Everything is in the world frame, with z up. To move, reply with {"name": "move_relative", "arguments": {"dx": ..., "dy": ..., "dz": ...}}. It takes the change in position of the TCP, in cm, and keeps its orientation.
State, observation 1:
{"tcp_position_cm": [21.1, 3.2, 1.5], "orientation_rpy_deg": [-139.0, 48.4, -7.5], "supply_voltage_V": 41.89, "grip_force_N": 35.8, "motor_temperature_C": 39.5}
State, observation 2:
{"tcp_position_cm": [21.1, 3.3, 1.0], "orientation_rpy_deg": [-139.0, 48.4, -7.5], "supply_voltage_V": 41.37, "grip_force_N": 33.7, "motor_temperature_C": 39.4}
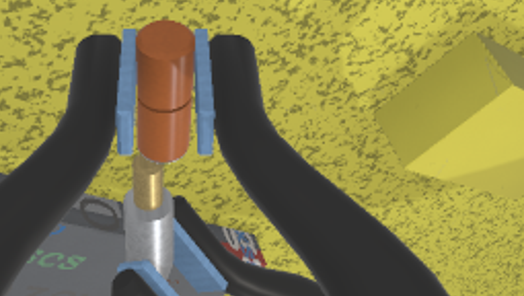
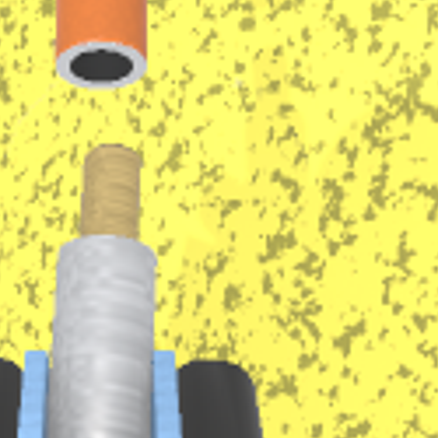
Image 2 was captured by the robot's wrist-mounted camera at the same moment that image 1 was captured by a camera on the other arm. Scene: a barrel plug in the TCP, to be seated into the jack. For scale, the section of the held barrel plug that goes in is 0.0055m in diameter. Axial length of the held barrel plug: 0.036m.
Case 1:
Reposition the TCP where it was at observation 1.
{"name": "move_relative", "arguments": {"dx": 0.0, "dy": -0.1, "dz": 0.5}}

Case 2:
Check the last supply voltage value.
41.37 V

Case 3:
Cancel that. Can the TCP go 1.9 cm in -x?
{"name": "move_relative", "arguments": {"dx": -1.9, "dy": 0.0, "dz": 0.0}}
